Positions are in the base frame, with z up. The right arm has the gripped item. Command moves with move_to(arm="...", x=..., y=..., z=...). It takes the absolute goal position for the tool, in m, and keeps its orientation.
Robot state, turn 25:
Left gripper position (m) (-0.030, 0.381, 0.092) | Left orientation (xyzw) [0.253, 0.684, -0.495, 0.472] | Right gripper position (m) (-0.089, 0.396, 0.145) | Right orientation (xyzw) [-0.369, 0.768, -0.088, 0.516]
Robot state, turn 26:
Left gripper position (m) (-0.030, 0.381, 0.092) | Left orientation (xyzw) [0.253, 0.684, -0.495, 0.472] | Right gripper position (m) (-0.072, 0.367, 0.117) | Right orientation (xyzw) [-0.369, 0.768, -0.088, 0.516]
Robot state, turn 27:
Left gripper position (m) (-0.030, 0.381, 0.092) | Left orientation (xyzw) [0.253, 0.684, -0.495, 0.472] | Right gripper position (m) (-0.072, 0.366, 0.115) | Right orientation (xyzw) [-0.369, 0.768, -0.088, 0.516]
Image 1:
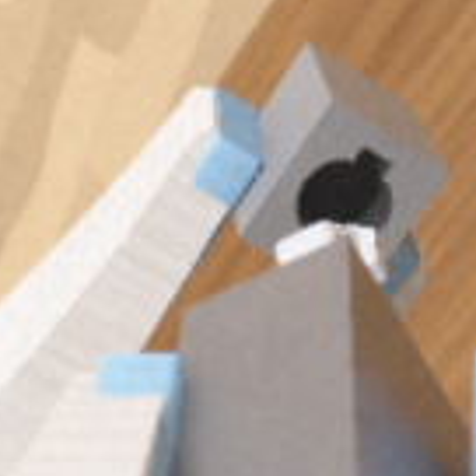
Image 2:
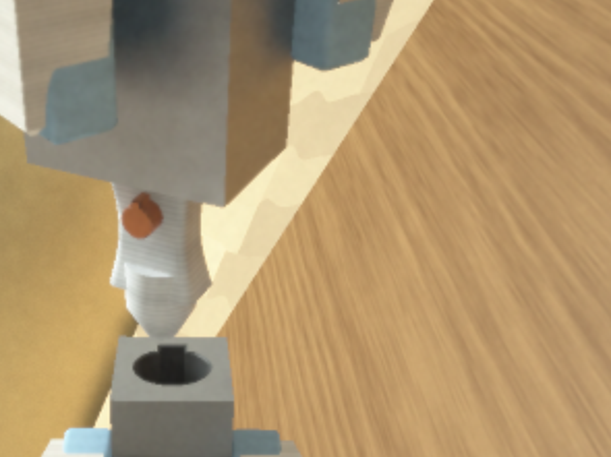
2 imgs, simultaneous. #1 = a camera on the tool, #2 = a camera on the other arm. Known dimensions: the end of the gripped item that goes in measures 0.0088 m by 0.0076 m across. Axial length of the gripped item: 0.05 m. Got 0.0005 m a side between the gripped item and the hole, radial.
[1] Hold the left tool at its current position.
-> move_to(arm="left", x=-0.030, y=0.381, z=0.092)

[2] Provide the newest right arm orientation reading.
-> [-0.369, 0.768, -0.088, 0.516]
